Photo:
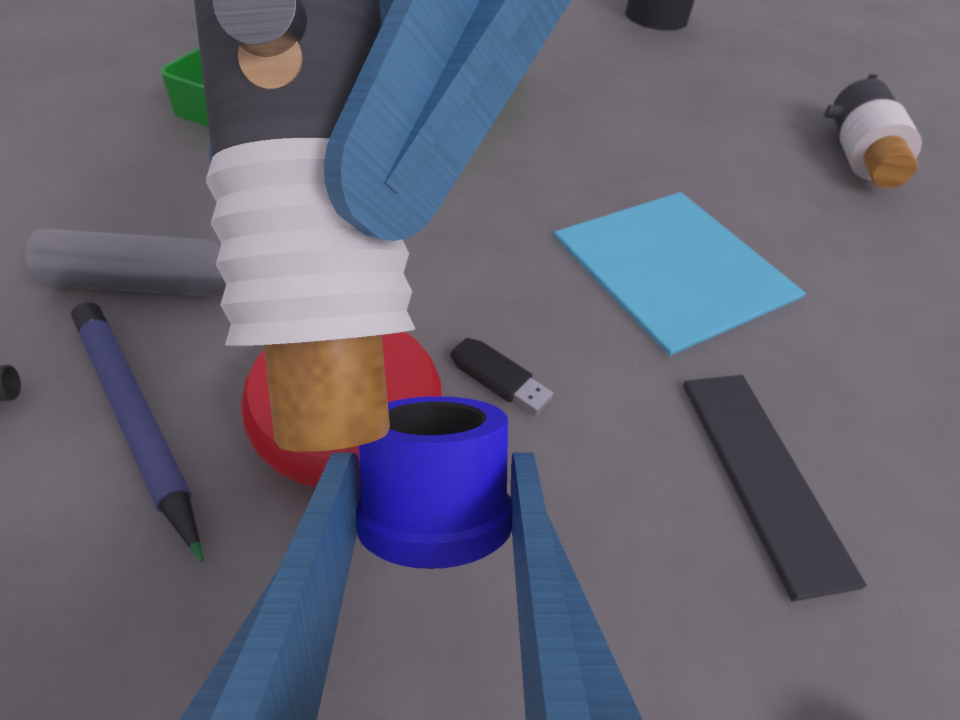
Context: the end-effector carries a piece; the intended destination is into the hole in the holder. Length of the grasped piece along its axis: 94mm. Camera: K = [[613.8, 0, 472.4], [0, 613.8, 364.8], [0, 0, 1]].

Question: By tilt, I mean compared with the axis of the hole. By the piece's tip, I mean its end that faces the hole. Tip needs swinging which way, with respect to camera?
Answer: Away from the camera.

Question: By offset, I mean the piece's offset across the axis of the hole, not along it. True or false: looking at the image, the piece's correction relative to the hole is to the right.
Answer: True

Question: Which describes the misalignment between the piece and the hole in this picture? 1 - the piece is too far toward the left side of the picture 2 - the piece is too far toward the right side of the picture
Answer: 1

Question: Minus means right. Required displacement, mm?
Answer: -22.4 mm

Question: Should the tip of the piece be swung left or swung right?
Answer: It should be swung left.

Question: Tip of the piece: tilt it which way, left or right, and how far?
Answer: 3° to the left

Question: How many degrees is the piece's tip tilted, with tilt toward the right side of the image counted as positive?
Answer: 3°

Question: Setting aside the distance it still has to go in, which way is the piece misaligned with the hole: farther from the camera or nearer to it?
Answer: Nearer
